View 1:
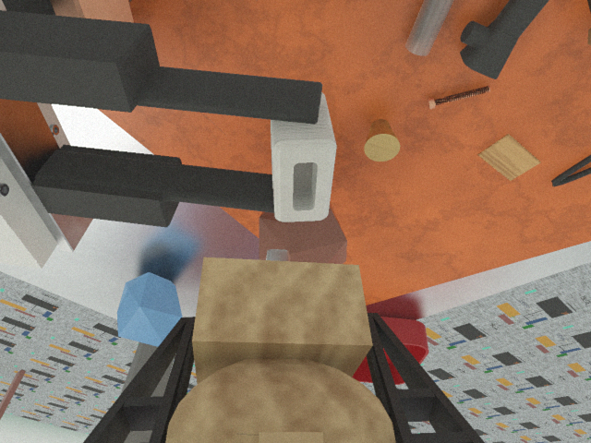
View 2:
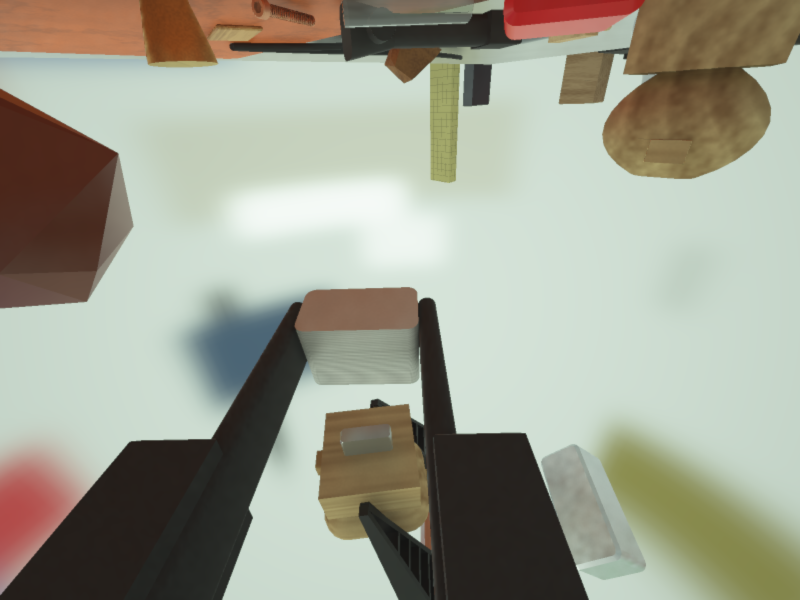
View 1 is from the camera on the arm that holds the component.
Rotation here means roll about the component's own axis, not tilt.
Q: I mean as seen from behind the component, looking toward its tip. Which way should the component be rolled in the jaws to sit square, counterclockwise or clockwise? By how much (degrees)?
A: 7 degrees counterclockwise
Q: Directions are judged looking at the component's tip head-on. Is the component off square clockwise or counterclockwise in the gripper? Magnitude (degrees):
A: 7 degrees counterclockwise
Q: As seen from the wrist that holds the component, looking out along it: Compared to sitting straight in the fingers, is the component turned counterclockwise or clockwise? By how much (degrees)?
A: 7 degrees clockwise
